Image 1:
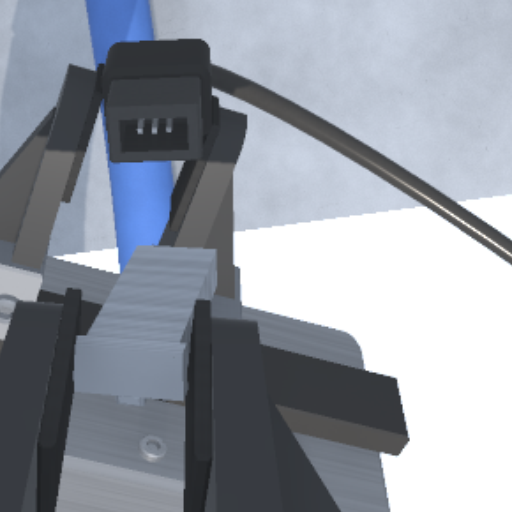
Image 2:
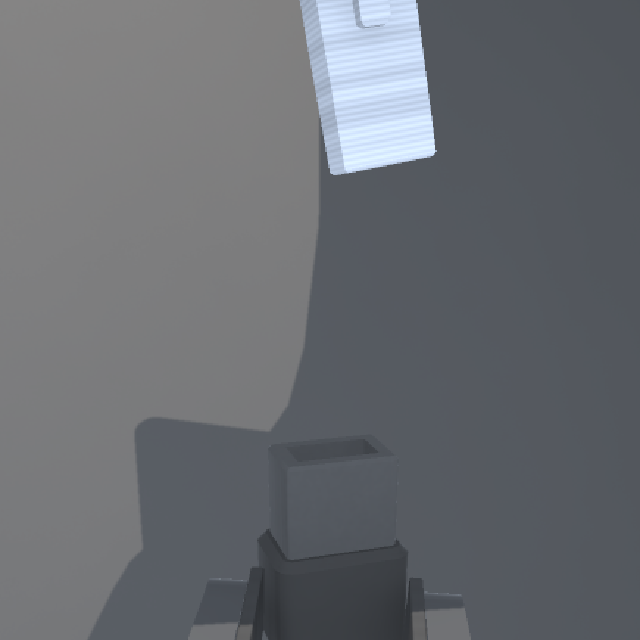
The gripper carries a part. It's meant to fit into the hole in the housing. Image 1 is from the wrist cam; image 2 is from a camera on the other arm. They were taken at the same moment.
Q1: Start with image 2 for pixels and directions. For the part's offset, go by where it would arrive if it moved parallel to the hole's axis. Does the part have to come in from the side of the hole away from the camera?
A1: No

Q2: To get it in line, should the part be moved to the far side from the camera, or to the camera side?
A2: To the far side from the camera, 2.0 mm.

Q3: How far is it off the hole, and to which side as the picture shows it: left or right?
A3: 4.7 mm to the right

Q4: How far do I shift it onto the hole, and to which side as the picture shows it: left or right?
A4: 4.7 mm to the left

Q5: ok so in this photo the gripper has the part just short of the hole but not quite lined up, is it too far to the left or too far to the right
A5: too far to the right

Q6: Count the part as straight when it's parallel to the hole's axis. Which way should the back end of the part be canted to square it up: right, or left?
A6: It should be canted right.

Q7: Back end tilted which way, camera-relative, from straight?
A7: Away from the camera.

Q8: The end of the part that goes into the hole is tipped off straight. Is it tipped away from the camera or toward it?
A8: toward
